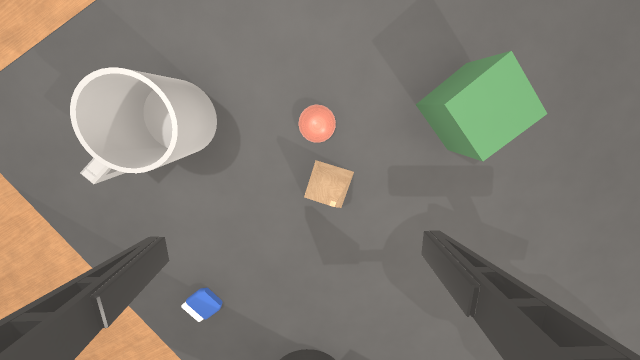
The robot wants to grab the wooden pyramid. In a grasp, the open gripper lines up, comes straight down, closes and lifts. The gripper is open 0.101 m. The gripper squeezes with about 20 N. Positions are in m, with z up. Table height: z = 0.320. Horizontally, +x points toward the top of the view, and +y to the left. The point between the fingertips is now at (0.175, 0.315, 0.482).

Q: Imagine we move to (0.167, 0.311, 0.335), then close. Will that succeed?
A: No

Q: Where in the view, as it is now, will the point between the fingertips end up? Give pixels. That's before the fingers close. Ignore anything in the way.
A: (309, 173)

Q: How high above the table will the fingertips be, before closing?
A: 0.015 m

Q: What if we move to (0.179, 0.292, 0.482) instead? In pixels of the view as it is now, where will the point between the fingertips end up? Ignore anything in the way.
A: (354, 236)

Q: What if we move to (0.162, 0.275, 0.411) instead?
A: (361, 208)

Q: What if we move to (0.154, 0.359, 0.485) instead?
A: (187, 298)

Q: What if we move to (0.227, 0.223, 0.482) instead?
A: (553, 110)
